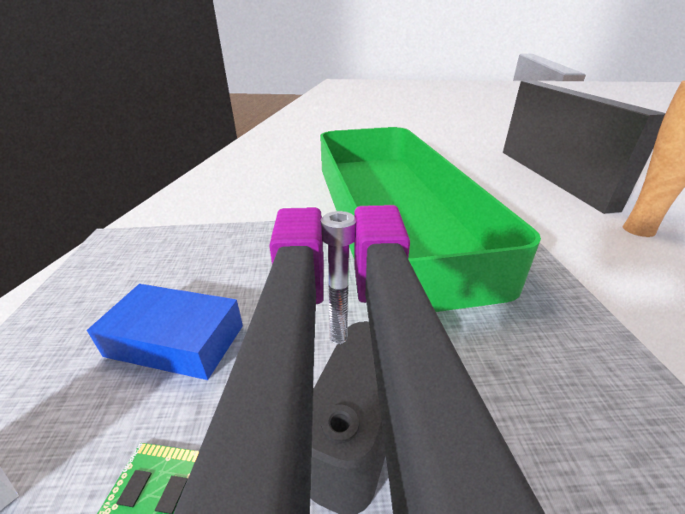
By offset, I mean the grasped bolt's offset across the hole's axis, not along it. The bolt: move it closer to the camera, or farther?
Closer
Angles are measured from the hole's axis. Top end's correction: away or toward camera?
toward
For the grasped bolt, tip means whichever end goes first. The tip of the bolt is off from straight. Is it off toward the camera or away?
toward
